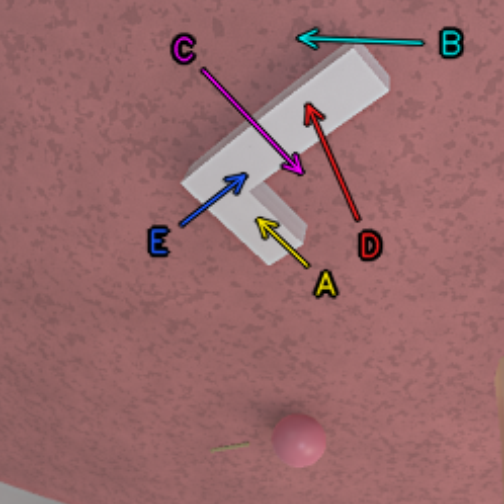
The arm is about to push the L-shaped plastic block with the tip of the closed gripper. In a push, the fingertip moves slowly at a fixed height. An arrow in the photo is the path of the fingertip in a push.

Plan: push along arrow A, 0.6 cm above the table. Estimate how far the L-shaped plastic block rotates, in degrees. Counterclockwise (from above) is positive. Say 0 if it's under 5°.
-14
